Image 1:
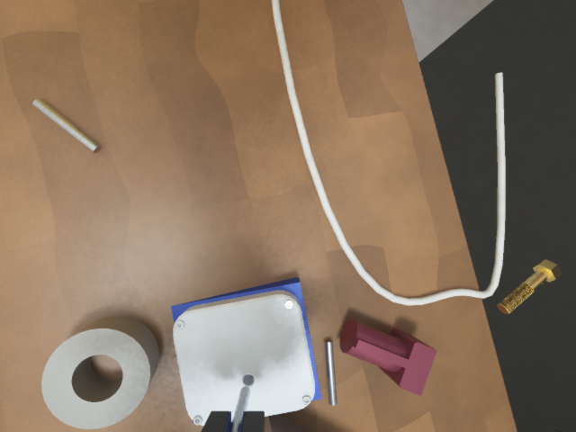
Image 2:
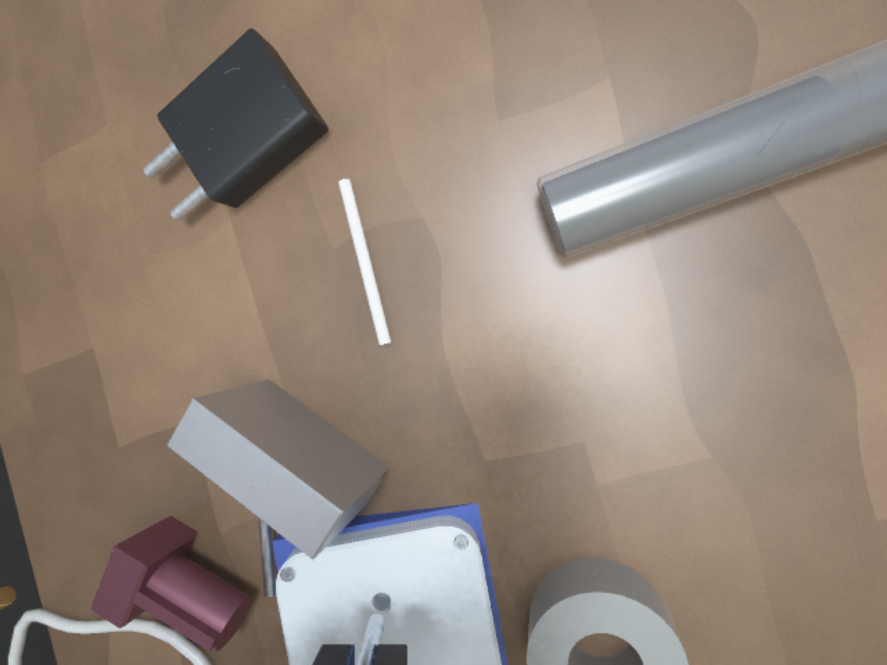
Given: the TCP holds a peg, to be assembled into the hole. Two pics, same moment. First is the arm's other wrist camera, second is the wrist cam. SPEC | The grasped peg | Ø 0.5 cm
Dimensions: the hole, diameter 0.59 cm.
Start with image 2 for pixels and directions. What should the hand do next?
It's lined up and straight, so guide it straight in.
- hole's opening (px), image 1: [248, 380]
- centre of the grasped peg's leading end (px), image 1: [245, 391]
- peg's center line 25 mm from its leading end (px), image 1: [236, 427]
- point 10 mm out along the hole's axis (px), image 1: [245, 392]
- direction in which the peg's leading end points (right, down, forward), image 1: [0.00, 0.00, 1.00]
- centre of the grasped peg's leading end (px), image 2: [376, 622]
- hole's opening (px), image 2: [381, 602]
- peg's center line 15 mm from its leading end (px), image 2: [368, 655]
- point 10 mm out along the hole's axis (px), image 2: [376, 621]
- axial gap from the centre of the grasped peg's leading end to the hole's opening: 10.0 mm
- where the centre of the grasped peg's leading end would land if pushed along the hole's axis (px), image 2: [381, 603]
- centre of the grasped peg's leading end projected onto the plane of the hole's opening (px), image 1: [248, 380]
